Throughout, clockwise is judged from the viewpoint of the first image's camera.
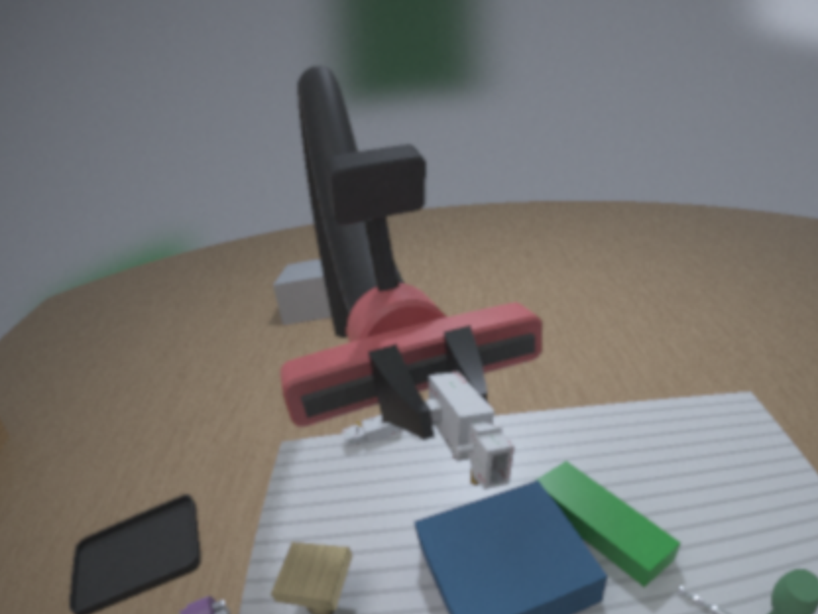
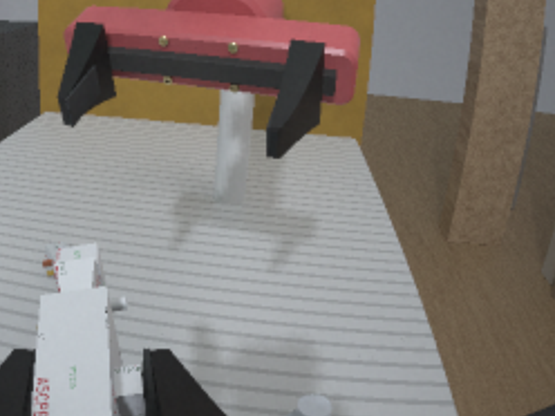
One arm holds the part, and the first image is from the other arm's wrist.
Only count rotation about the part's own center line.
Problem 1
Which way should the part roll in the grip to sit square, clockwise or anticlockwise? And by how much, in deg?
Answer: anticlockwise, 10.1 degrees
